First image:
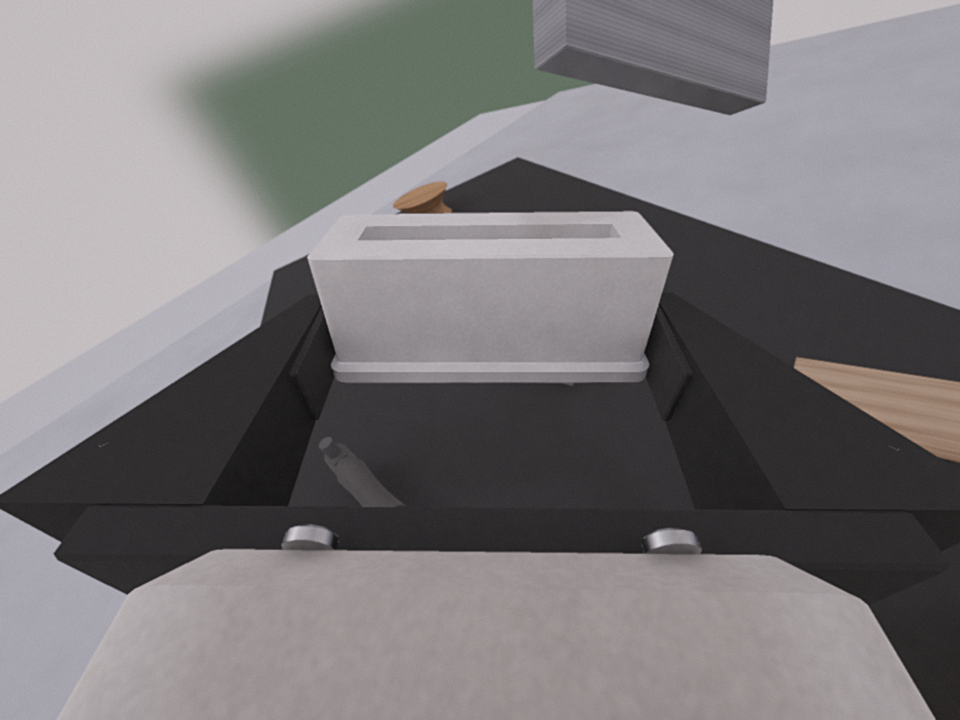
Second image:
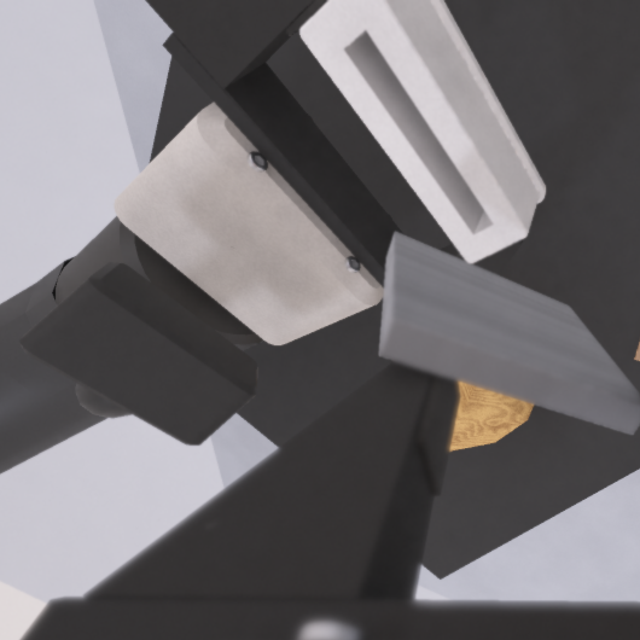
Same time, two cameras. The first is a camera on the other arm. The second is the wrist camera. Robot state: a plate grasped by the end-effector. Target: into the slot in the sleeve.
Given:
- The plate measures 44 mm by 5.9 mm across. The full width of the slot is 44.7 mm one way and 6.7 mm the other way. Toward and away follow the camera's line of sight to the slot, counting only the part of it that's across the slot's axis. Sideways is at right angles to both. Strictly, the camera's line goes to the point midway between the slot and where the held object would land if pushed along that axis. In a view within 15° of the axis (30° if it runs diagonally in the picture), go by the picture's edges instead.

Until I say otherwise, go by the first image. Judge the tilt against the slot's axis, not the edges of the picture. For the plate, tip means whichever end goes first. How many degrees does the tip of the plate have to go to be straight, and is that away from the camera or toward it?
26°, away from the camera

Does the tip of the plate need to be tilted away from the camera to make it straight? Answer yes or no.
yes

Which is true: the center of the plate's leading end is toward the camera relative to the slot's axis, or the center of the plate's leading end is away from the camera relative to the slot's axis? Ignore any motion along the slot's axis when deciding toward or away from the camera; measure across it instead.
away

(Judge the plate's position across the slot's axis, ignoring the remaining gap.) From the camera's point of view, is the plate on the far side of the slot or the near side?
The far side

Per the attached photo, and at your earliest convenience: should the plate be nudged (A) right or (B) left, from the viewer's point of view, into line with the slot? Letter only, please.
B

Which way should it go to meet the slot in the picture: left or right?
Left

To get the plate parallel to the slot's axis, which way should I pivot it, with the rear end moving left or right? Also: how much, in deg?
right, 8 deg

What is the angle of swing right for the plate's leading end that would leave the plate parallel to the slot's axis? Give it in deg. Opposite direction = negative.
-8

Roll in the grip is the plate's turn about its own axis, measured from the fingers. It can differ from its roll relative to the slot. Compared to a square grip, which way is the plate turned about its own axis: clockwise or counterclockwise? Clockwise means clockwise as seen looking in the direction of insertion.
clockwise

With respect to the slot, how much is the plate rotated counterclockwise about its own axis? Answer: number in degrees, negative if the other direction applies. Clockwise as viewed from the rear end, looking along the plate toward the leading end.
+32

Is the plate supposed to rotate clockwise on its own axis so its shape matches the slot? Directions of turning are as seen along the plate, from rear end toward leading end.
yes
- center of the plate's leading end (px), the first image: (665, 88)
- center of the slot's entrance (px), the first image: (488, 231)
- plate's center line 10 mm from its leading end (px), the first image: (668, 11)
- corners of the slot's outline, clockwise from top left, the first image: (366, 226), (612, 223), (621, 238), (357, 240)
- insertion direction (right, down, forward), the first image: [0.02, 0.78, 0.62]
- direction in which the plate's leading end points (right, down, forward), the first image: [0.06, 0.98, 0.20]
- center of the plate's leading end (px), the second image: (484, 283)
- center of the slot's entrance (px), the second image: (427, 146)
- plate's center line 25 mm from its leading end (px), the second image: (502, 322)
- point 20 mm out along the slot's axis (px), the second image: (399, 186)
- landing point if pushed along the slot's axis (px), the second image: (500, 238)
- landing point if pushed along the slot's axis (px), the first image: (635, 224)

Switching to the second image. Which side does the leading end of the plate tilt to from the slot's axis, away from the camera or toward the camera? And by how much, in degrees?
away, 25 deg

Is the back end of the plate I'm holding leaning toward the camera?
Yes.
